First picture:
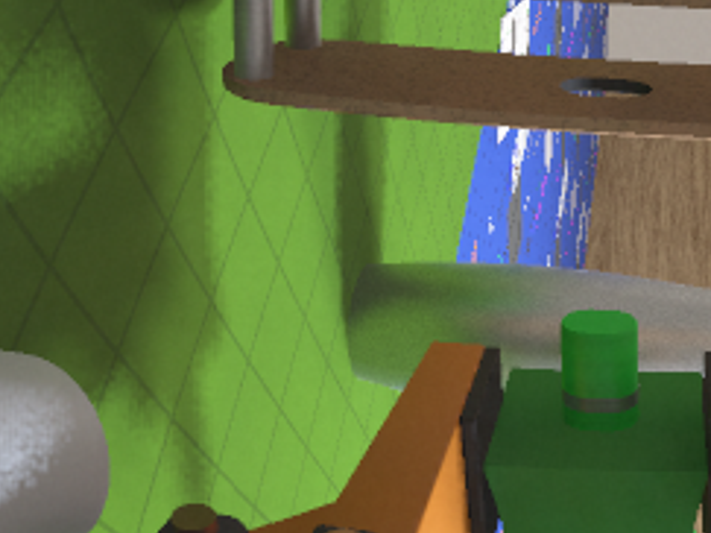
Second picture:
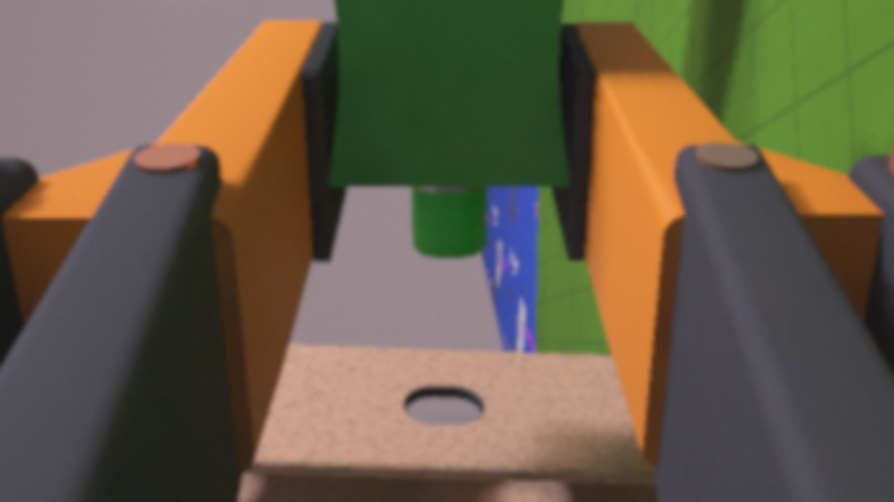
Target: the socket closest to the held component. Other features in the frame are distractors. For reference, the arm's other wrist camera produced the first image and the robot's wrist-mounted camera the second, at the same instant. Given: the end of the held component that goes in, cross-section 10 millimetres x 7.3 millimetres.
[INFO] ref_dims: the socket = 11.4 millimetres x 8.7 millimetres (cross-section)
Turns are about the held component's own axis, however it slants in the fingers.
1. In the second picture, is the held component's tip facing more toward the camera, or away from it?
Away

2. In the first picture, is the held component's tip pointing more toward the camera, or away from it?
Toward

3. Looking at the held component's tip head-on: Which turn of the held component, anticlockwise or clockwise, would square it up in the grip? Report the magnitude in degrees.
0°

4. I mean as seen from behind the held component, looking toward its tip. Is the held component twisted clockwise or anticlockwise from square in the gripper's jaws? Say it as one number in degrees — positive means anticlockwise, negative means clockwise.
0
